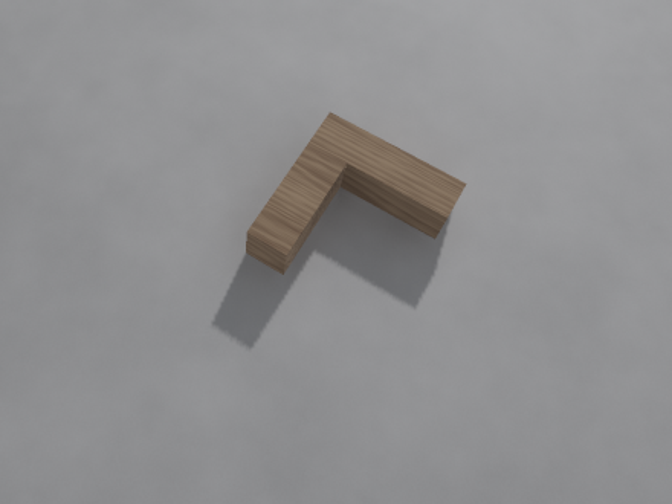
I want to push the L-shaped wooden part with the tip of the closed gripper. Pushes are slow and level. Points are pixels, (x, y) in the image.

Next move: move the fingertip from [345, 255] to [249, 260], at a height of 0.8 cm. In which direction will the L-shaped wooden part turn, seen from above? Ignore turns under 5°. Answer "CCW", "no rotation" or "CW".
CW
